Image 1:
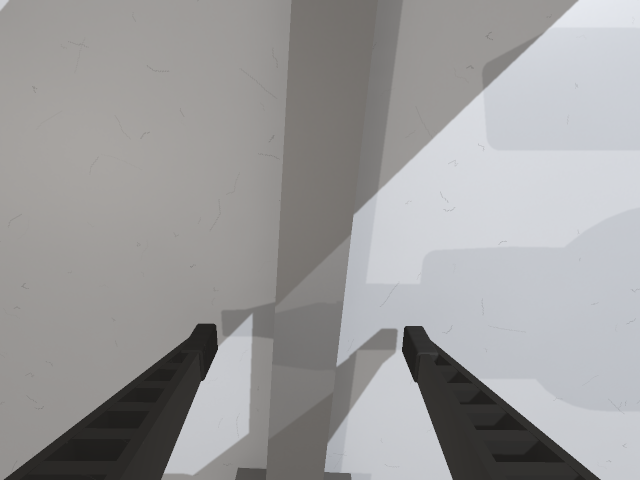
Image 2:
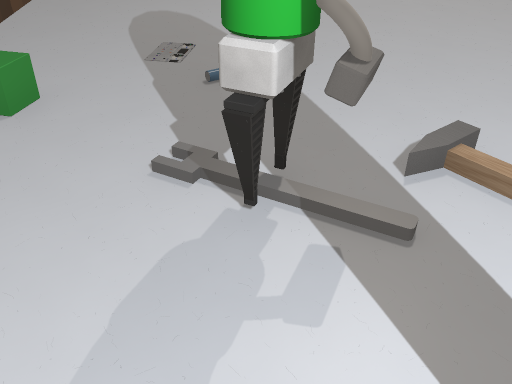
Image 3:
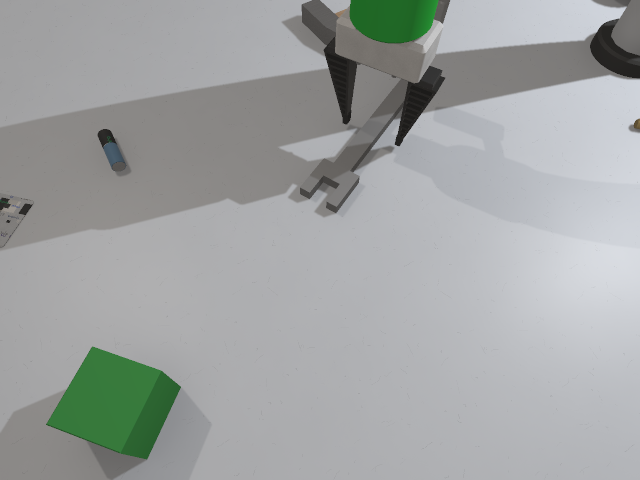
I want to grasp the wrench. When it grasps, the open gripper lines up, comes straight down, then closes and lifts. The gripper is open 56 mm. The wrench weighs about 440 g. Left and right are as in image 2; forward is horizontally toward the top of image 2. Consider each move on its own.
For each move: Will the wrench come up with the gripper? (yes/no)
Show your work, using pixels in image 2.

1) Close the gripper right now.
Open fingertips: (252, 201) and (278, 168)
Their height above the table: 8 mm
Way in: clear.
The fingers overlap it by 4 mm from their tips.
Width at the pads: 19 mm
Once gripped, the pads press on it head-on.
Weight: about 440 g
Center of mass: (265, 185), 1 mm horizontally from the middle of where it's gripped
The pads can hold that.
Answer: yes

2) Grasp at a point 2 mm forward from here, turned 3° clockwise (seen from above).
Open fingertips: (250, 199) and (280, 167)
Their height above the table: 8 mm
Way in: clear.
The fingers overlap it by 3 mm from their tips.
Width at the pads: 18 mm
Once gripped, the pads press on it head-on.
Weight: about 440 g
Center of mass: (265, 185), 1 mm horizontally from the middle of where it's gripped
The pads can hold that.
Answer: yes

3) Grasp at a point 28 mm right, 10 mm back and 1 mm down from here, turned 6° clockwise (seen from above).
Open fingertips: (284, 209) and (314, 176)
Their height above the table: 7 mm
Way in: clear.
The fingers overlap it by 5 mm from their tips.
Width at the pads: 18 mm
Once gripped, the pads press on it head-on.
Weight: about 440 g
Center of mass: (265, 185), 30 mm horizontally from the middle of where it's gripped
The pads can hold that.
Answer: yes

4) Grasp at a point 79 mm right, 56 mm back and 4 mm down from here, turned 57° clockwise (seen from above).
Open fingertips: (336, 233) and (407, 227)
Their height above the table: 4 mm
Way in: a finger hits the wrench at (414, 215).
Answer: no

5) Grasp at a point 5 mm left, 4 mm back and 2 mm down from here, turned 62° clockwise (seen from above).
Open fingertips: (226, 189) and (293, 188)
Their height above the table: 5 mm
Way in: a finger hits the wrench at (295, 184).
Answer: no

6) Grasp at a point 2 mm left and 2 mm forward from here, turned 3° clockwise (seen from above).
Open fingertips: (248, 199) and (278, 168)
Their height above the table: 8 mm
Way in: clear.
The fingers overlap it by 4 mm from their tips.
Width at the pads: 18 mm
Once gripped, the pads press on it head-on.
Weight: about 440 g
Center of mass: (265, 185), 1 mm horizontally from the middle of where it's gripped
The pads can hold that.
Answer: yes
